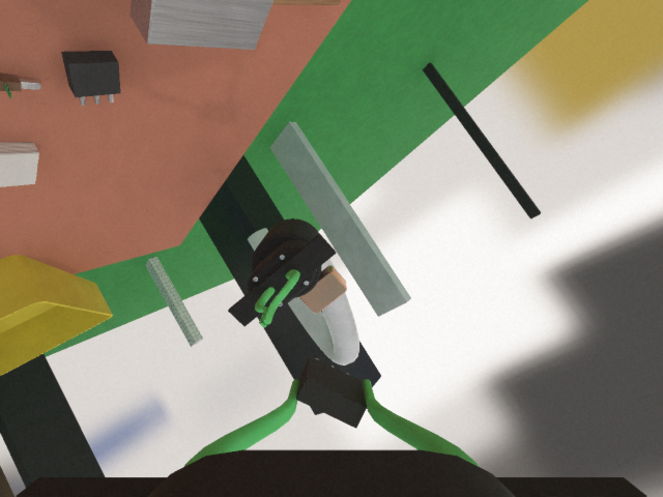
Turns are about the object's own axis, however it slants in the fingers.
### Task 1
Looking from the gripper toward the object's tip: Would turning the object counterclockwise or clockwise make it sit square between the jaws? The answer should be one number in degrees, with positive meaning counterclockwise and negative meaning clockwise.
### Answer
+26
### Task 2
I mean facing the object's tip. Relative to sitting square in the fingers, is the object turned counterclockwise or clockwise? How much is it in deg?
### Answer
26° counterclockwise
